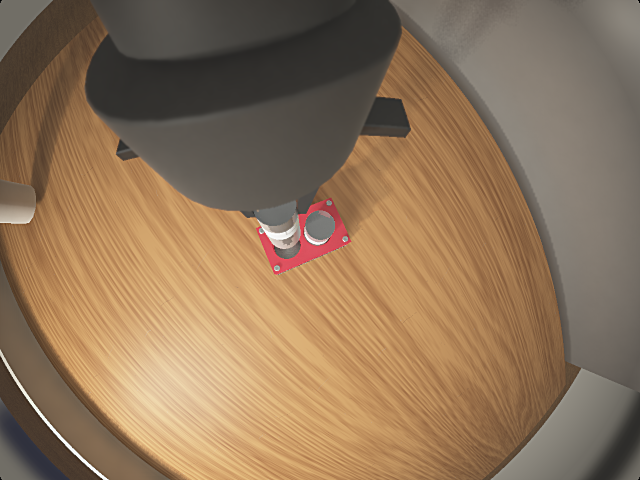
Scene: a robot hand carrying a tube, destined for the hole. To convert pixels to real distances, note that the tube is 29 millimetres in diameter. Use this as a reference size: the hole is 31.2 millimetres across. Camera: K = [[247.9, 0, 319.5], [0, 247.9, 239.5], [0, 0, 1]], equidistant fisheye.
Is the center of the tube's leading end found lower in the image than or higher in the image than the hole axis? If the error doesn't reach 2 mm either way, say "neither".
higher
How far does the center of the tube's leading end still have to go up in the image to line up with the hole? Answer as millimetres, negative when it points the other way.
-4.4
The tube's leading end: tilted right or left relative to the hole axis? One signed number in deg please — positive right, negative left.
3
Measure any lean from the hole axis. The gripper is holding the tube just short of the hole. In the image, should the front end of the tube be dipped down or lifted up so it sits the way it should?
up
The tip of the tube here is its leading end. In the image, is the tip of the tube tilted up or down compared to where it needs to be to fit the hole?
down
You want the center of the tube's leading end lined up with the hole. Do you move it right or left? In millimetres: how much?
0.6 mm left
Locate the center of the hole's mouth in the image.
(286, 244)
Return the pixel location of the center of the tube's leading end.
(284, 233)
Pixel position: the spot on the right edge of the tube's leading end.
(299, 233)
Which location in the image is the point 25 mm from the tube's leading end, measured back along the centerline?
(281, 225)
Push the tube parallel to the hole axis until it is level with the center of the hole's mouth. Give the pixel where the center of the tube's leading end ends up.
(287, 240)
